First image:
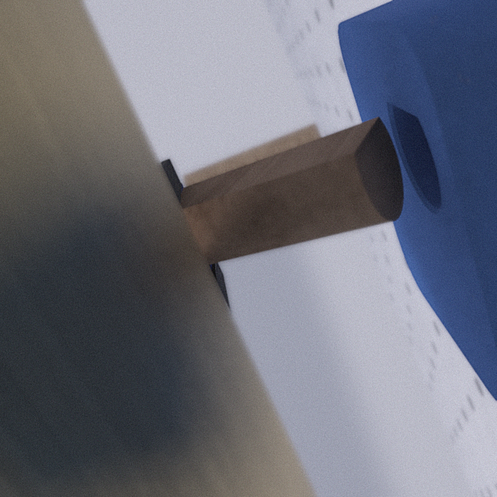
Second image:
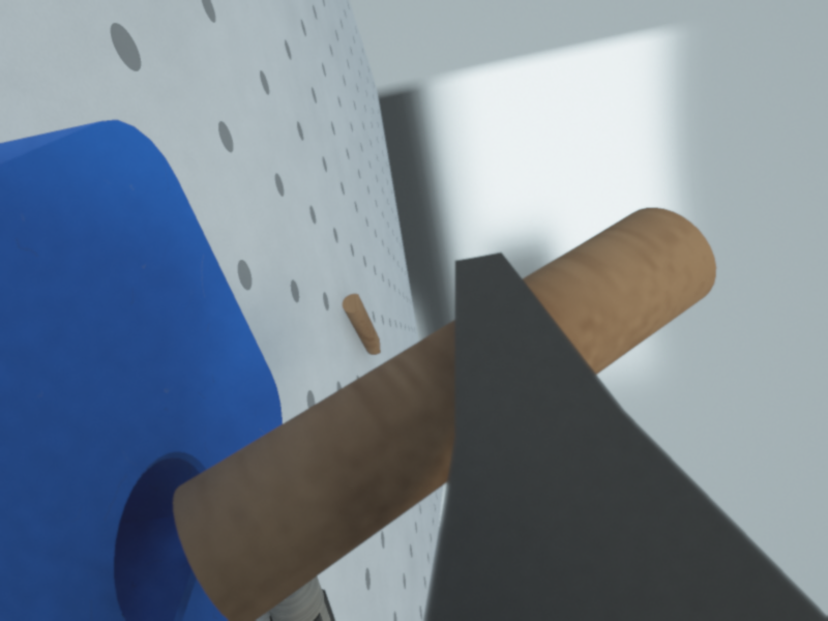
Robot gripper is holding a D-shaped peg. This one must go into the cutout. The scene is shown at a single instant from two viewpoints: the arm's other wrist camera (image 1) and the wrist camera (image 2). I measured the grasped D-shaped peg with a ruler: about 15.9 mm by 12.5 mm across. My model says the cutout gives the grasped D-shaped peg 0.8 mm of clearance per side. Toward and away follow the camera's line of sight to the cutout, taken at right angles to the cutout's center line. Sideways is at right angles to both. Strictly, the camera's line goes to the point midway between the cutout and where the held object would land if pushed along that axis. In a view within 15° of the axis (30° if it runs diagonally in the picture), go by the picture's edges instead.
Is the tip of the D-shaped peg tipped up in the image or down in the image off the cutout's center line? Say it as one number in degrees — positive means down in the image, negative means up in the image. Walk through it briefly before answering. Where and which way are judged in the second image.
Tip at (215, 552)
50 mm back along its center line: (565, 321)
If it were straight, that would be at (700, 485)
The difference has a component of 194.3 px up in the image
At about 8.77 px/mm, that's 194.3 / 8.77 = 22.2 mm
Its tail end leans asin(22.2 / 50) = 26° that way, so its tip points down in the image
So: 26
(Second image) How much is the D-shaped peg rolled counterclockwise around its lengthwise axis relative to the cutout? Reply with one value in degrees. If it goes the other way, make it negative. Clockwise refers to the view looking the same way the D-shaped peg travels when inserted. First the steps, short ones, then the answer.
Across its tip, its midline runs from (205, 499) to (228, 620)
Matched to the cutout, that would run from (205, 499) to (228, 620)
So it's rolled about 0°
So: 0
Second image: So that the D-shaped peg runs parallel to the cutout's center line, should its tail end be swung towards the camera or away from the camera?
towards
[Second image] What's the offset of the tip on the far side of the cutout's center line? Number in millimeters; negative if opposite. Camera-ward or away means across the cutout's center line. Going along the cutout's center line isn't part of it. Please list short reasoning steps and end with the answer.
The second image: tip at (215, 552), cutout at (176, 539)
The first image: tip at (380, 163), cutout at (412, 150)
Let g be the gap along the axis, d the offset away from the second image's camera, and s the offset downward in the second image
s ≈ 1.7 mm
In the second image it looks 3.8 mm out along the axis: 0.84 g + 0.54 d - 0.01 s = 3.8
In the first image it looks 0.2 mm across the axis (down is positive): -0.97 d - 0.25 s = 0.2
Solving: g = 5.0 mm, d = -0.6 mm
So: -0.6
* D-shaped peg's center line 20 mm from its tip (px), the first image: (259, 200)
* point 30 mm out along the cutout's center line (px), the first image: (209, 227)
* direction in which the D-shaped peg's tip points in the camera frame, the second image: [-0.83, 0.48, -0.27]
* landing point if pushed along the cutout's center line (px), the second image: (171, 558)
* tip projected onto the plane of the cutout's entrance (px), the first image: (415, 150)
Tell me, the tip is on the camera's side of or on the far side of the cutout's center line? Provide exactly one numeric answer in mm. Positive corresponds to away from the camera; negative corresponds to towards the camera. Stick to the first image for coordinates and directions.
-1.8
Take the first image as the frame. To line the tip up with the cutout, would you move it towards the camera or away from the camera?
away
